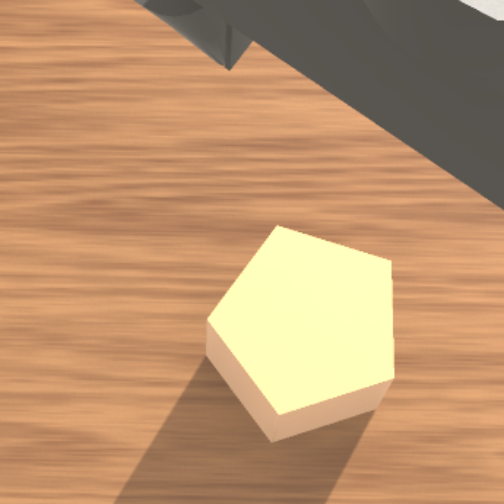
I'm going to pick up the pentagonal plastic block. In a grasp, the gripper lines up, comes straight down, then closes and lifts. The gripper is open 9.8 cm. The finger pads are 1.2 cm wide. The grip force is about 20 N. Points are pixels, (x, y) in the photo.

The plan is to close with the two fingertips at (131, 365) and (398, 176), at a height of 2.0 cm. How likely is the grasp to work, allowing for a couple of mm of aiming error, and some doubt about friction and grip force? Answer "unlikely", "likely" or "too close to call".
likely
